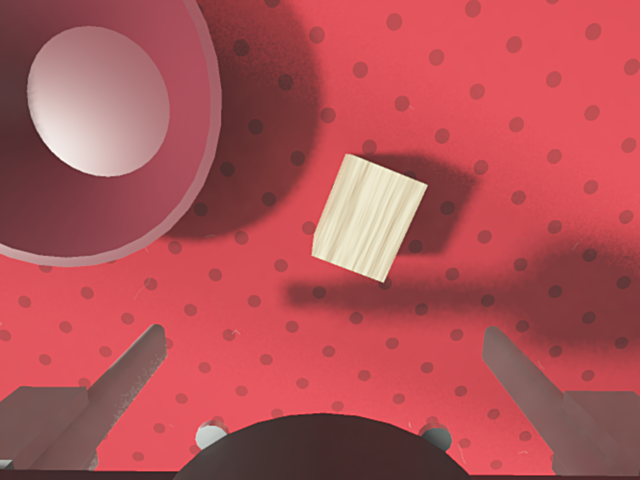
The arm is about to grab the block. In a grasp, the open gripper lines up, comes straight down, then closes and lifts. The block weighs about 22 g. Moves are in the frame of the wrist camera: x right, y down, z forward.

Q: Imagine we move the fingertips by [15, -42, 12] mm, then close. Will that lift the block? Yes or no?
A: Yes
